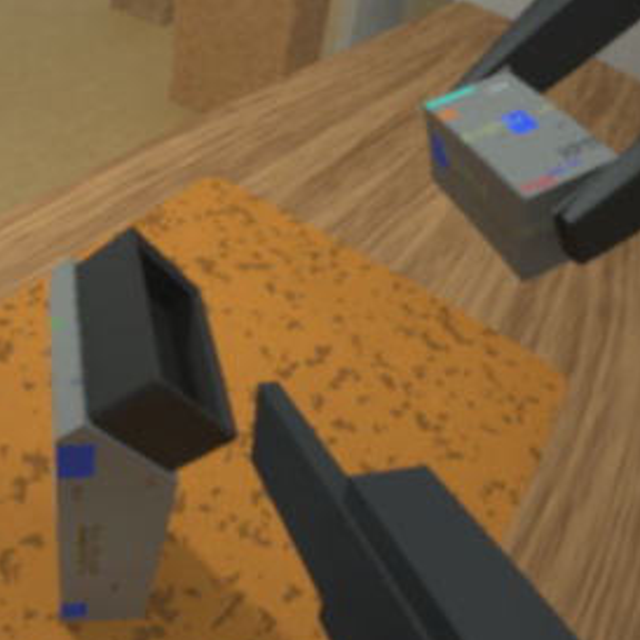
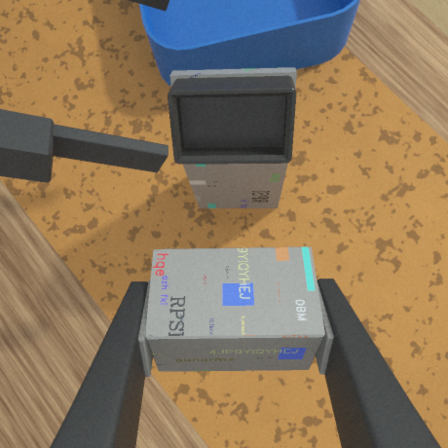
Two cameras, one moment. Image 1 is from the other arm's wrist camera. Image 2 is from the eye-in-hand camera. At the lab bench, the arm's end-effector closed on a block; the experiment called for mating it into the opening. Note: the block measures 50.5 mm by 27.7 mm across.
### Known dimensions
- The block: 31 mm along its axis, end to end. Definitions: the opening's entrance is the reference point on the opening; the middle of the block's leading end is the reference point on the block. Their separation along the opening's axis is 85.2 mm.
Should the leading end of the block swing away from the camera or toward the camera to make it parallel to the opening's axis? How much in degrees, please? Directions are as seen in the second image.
away, 18°

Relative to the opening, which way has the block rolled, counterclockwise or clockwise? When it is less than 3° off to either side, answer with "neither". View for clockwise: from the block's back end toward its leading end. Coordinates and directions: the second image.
neither

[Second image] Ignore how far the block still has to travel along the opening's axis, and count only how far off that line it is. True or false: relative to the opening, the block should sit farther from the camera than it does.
False

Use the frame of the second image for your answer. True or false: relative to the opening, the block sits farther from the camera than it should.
True

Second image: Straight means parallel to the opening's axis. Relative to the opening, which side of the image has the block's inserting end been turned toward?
Left

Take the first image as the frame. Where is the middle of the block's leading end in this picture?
[471, 188]

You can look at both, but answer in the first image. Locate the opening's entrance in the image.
[183, 326]

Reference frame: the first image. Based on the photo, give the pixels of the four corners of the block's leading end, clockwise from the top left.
[423, 106], [523, 199], [520, 280], [432, 180]

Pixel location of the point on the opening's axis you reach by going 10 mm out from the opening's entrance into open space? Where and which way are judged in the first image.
[213, 307]

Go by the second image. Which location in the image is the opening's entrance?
[231, 128]

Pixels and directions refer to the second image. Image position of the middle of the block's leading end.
[231, 270]

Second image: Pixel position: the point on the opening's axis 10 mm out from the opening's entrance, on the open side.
[230, 136]

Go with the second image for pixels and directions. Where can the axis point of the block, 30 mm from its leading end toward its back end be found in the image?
[234, 352]

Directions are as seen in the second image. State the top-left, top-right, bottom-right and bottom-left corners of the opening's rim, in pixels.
[175, 99], [287, 97], [284, 156], [181, 157]

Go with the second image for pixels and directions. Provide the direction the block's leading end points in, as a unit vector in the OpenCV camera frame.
[0.00, -0.83, 0.56]

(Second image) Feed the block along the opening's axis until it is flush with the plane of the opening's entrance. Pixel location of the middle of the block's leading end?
[237, 164]

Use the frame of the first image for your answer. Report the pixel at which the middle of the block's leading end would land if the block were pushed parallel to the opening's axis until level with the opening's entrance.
[218, 351]

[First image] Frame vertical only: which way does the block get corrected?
Toward the top

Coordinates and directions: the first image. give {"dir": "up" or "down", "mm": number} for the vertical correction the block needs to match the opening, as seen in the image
{"dir": "up", "mm": 10.9}
